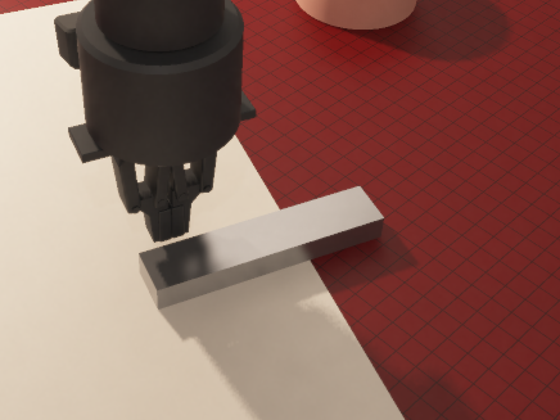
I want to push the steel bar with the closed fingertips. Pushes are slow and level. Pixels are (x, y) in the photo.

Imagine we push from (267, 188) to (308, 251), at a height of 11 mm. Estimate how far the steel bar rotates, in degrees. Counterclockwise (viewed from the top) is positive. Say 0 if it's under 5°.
-31
